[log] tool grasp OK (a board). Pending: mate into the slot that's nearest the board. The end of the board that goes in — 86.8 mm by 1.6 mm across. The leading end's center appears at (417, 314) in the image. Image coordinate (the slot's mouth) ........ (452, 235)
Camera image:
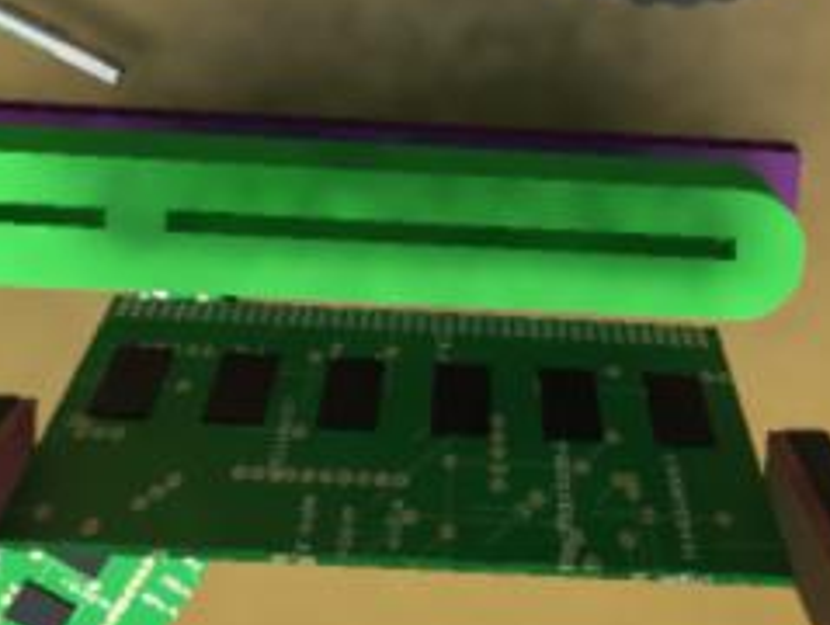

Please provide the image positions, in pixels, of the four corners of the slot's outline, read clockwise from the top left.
(165, 209), (736, 237), (734, 260), (164, 232)

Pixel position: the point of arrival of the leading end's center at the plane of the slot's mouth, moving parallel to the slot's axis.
(421, 275)

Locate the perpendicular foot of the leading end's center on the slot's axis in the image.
(451, 271)

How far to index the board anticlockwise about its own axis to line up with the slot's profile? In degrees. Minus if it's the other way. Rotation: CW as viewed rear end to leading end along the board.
0.0

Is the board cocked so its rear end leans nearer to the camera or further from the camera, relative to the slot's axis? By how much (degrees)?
further, 10.6°

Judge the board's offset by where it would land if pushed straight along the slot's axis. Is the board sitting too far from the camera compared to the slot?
Yes
